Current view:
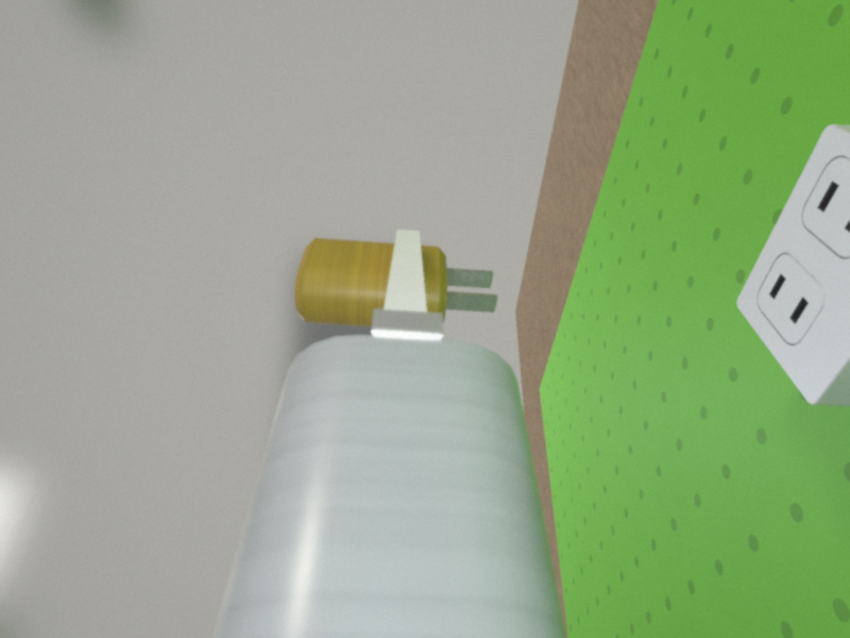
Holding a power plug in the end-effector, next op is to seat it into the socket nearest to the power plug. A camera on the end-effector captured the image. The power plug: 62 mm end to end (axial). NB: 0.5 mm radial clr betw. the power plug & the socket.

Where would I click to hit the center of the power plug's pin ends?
(494,291)
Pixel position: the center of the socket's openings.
(787,298)
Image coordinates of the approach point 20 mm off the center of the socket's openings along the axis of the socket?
(720,294)
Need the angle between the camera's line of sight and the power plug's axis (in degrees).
79°
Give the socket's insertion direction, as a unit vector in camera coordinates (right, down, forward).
[1.00, 0.05, -0.05]
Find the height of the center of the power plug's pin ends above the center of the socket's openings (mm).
89.2 mm
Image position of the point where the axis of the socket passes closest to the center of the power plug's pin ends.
(496,283)
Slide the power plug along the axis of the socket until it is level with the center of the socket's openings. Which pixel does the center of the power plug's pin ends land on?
(773,305)
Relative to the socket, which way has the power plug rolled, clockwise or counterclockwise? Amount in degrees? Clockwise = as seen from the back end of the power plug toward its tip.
clockwise, 3°
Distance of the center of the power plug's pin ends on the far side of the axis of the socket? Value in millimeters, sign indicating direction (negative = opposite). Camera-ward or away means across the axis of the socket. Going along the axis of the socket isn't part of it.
+6.0
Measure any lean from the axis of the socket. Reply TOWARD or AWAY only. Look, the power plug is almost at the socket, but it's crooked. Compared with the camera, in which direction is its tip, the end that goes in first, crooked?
AWAY
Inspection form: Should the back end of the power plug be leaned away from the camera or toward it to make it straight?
The back end should be leaned 5° away from the camera.
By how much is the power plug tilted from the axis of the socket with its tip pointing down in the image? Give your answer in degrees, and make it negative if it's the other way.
+1
